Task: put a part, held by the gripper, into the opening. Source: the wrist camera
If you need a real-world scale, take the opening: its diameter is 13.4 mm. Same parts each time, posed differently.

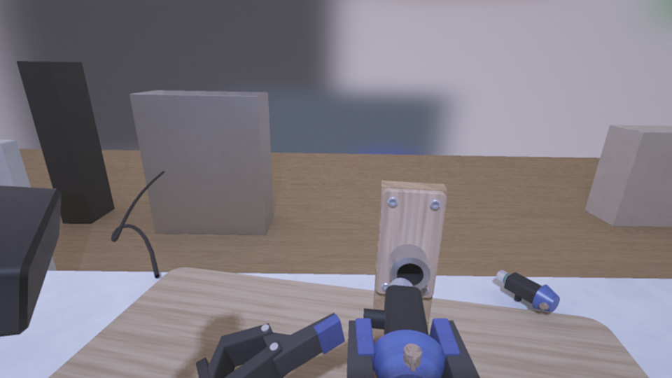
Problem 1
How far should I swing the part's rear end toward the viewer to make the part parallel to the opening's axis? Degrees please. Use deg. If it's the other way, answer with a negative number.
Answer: 0
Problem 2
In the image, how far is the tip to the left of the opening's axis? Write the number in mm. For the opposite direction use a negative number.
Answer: 5.2
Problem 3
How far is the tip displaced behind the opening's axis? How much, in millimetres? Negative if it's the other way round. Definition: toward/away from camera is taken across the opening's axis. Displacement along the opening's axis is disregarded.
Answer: 1.9
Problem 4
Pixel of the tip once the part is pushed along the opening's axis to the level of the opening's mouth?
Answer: [400, 278]
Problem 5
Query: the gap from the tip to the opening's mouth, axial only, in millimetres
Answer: 6.7

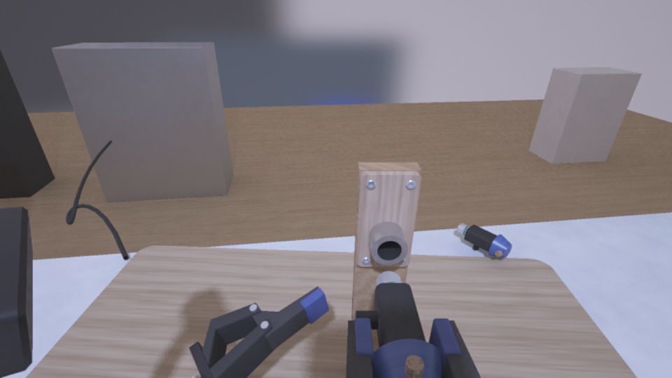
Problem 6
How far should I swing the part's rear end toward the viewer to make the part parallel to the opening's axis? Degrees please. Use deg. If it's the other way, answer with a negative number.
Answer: 0
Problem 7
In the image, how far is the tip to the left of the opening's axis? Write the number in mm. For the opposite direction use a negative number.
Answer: 3.9
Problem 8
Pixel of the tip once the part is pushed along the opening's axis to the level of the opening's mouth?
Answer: [382, 250]
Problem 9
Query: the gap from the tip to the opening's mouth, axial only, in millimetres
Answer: 21.6

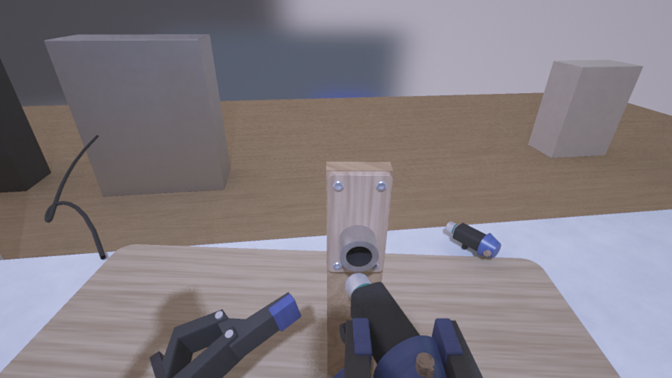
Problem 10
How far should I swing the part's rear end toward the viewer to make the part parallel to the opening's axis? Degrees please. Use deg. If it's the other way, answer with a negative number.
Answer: 3
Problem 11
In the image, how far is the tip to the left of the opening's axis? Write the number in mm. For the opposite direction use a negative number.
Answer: 3.1
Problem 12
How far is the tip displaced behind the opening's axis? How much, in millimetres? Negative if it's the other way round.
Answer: 3.6
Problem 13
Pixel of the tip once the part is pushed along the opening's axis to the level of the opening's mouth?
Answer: [353, 262]
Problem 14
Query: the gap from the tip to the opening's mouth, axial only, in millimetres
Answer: 13.1
